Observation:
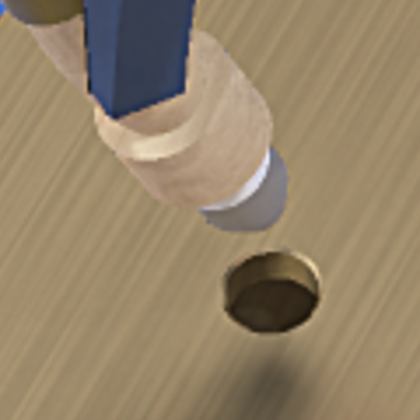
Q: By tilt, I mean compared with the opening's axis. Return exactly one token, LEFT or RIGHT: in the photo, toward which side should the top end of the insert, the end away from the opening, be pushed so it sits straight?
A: RIGHT
